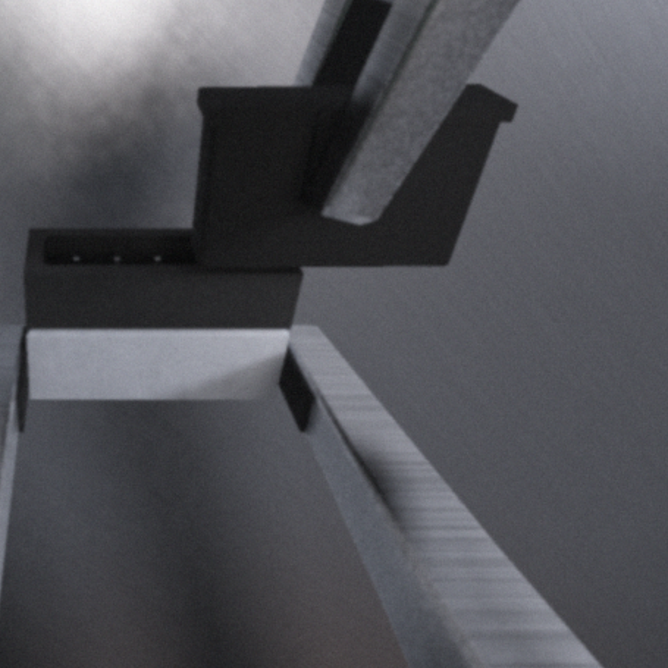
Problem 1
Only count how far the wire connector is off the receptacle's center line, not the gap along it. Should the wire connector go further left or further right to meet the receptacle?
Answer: left
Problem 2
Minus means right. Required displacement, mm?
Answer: 21.4 mm
